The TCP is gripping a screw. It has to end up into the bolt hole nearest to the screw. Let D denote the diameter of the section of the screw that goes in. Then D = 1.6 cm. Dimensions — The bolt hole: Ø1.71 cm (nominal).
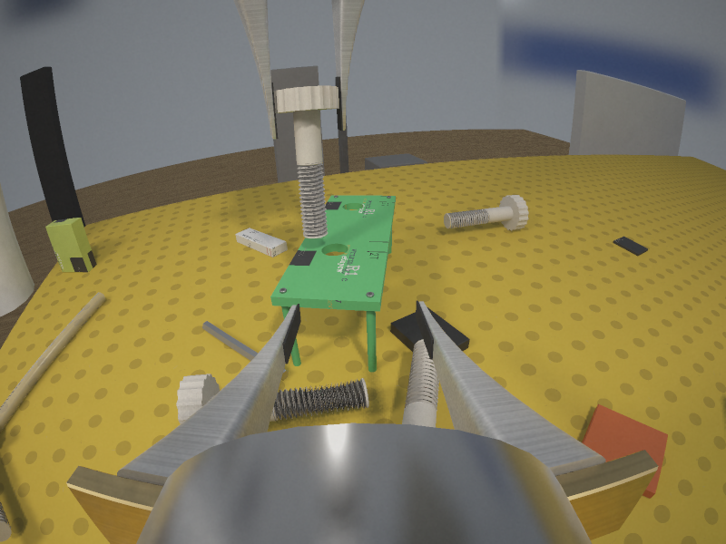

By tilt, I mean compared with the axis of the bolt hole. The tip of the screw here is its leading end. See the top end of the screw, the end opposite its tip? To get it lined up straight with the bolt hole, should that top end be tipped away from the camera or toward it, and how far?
Toward the camera, 6 degrees.
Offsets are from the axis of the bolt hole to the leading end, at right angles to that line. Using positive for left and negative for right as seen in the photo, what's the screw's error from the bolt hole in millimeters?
+11.3 mm
